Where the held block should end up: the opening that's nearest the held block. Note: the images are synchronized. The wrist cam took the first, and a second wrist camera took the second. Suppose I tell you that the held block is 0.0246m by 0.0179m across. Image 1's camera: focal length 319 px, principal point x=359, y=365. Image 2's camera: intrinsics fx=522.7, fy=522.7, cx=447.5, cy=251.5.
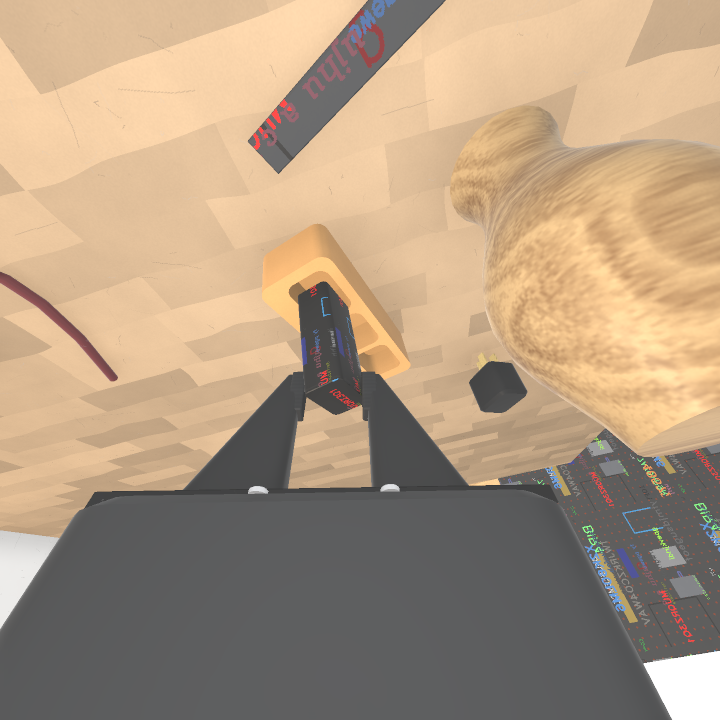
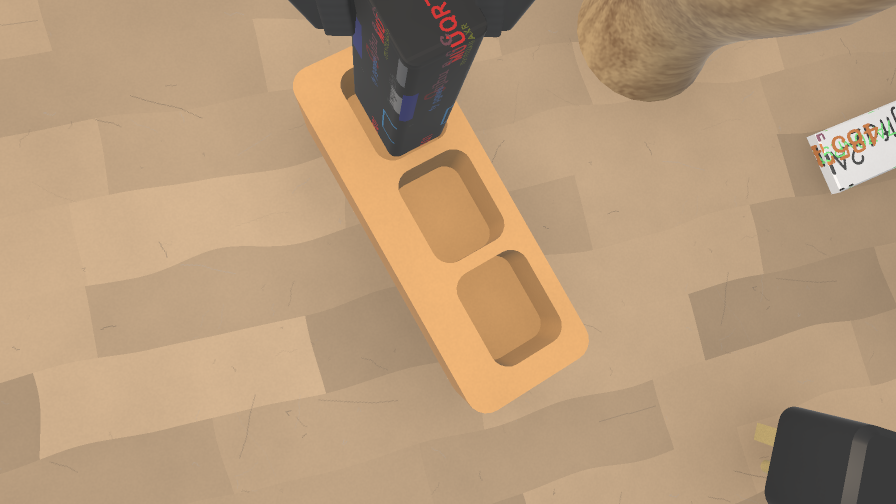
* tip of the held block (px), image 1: x=323, y=302
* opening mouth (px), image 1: x=321, y=298
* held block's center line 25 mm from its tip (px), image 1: x=328, y=337
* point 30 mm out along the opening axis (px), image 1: x=326, y=341
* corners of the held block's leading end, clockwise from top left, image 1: x=295, y=296, x=324, y=279, x=350, y=308, x=322, y=323
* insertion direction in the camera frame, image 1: [-0.15, -0.79, 0.59]
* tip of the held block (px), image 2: x=398, y=110
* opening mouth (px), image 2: x=394, y=104
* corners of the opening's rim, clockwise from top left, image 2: x=333, y=76, x=404, y=43, x=454, y=131, x=384, y=166
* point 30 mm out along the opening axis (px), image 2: x=399, y=56
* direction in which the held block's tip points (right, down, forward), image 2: [-0.15, 0.10, 0.98]
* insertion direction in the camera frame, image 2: [-0.14, 0.10, 0.98]
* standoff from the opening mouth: 1.1 mm
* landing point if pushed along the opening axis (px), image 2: x=398, y=111
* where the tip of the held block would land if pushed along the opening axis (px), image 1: x=323, y=301

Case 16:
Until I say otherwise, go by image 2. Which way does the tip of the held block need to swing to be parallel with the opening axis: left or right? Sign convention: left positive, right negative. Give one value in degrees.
-1

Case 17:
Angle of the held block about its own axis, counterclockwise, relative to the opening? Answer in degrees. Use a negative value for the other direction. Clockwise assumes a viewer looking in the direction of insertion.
0

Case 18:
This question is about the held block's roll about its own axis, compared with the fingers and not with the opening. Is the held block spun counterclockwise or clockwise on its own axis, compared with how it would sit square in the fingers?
counterclockwise

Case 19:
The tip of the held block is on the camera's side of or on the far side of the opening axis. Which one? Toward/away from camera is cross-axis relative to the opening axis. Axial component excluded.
camera's side

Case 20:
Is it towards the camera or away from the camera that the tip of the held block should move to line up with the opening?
away

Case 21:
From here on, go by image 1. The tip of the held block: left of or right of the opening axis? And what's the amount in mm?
1.2 mm right

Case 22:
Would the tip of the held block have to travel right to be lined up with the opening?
no

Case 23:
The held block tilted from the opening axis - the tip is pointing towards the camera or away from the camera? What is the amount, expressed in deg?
0°
